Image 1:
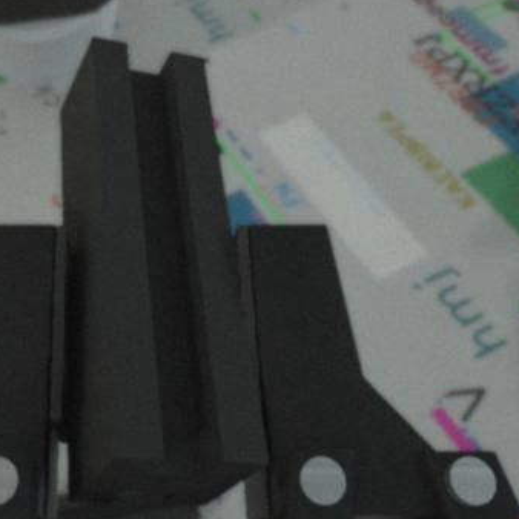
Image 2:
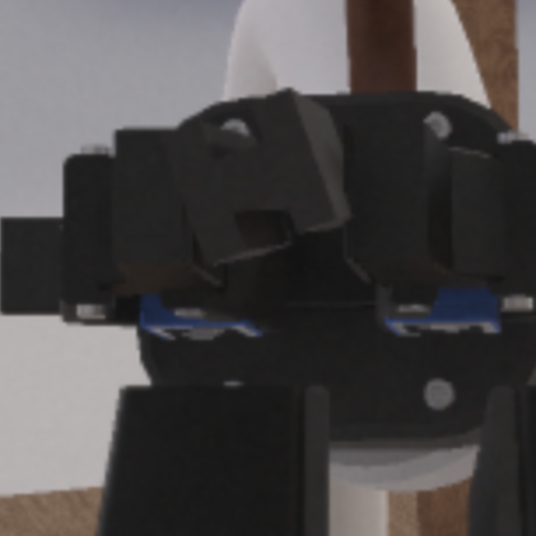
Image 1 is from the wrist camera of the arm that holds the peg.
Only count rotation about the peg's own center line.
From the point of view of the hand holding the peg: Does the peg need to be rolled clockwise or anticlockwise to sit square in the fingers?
Anticlockwise

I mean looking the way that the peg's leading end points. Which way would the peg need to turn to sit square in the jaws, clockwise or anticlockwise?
Anticlockwise
